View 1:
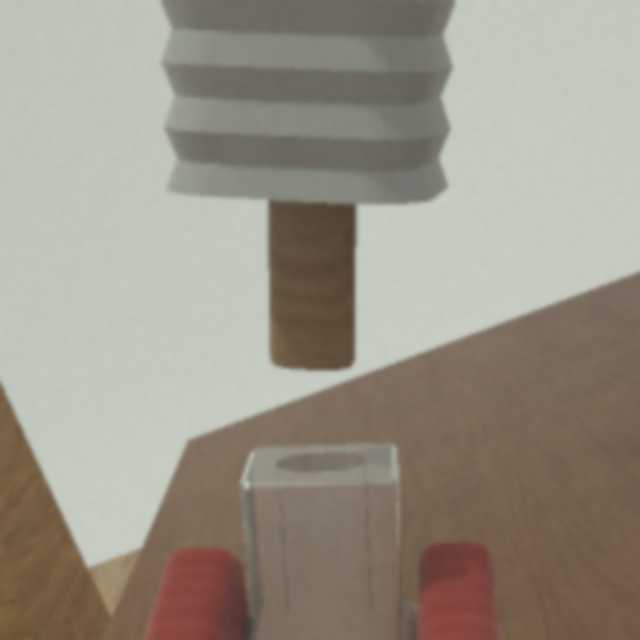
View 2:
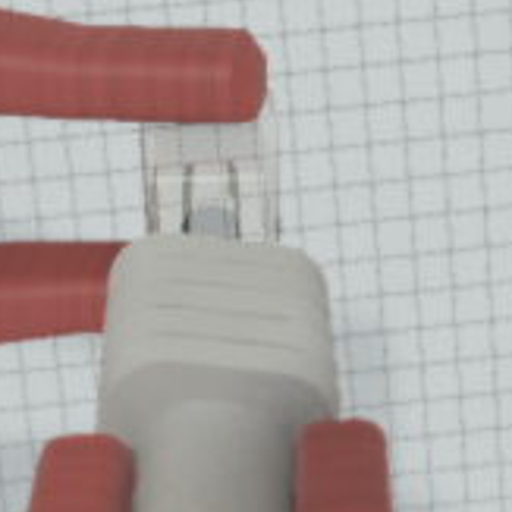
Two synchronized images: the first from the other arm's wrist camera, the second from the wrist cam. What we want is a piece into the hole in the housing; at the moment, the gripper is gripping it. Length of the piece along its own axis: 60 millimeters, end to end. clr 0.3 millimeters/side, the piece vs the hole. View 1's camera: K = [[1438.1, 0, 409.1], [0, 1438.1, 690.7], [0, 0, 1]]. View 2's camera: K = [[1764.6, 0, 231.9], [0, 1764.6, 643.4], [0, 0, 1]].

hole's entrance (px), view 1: (321, 461)
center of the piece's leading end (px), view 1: (312, 363)
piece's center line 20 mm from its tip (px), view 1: (311, 99)
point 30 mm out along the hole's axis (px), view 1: (298, 74)
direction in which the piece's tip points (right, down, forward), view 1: [-0.03, 0.90, 0.43]
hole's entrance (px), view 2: (211, 242)
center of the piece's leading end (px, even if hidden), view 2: (210, 275)
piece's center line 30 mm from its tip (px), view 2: (211, 451)
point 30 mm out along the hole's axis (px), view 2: (211, 385)
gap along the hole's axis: 8.3 mm
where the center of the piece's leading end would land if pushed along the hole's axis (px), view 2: (210, 240)
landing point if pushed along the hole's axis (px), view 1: (318, 462)
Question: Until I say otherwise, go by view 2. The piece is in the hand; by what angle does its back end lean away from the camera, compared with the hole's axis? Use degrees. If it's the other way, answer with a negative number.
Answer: 3
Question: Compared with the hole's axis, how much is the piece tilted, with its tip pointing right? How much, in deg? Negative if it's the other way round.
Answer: 0
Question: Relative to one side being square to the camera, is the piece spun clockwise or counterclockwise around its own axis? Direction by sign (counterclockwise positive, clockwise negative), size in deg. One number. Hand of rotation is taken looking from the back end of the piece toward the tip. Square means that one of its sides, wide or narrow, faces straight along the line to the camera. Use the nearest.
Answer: -7
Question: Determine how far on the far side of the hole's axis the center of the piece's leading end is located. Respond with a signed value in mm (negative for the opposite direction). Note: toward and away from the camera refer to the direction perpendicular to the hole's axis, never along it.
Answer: -0.2
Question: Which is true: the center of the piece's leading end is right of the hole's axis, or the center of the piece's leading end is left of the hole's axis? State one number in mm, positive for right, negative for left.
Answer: -0.1
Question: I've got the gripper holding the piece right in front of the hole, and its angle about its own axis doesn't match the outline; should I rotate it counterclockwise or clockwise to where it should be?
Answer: Rotate it 10° counterclockwise.
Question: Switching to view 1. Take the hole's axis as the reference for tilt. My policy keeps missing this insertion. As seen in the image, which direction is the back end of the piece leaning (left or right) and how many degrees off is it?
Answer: Right, 3 degrees
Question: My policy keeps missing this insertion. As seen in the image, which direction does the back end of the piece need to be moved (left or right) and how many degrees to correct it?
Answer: Left, 3 degrees
